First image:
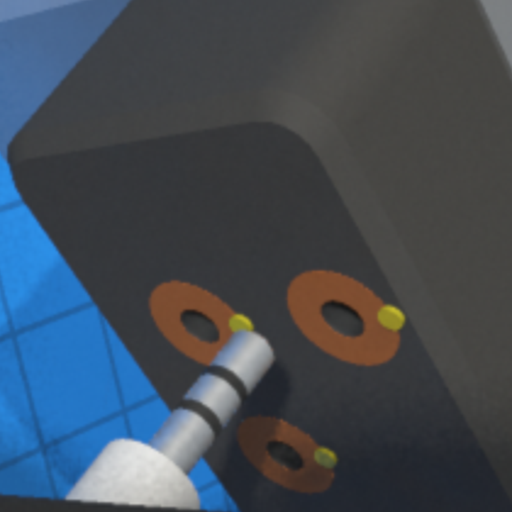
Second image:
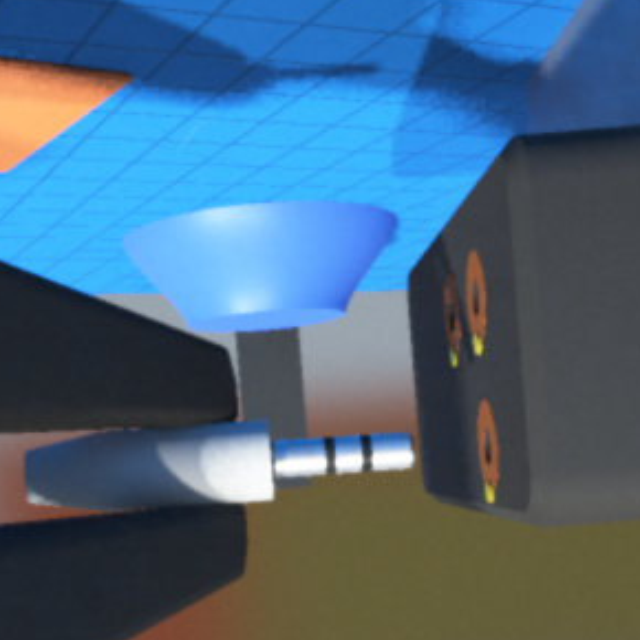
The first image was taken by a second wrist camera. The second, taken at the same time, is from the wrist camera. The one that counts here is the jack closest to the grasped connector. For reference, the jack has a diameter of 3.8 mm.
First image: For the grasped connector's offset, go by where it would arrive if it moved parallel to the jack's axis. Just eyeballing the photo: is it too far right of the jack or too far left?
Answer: It's too far left.
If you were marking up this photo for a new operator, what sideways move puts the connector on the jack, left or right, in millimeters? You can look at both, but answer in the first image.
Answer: Right, 4 mm
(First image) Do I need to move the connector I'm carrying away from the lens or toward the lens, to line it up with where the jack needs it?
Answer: I need to move it away from the lens.
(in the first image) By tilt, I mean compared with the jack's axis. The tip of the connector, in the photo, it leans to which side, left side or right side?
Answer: right
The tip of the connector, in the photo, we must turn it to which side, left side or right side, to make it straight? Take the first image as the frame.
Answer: left
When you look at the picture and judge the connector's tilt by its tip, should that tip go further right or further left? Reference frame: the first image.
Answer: The tip should go further left.
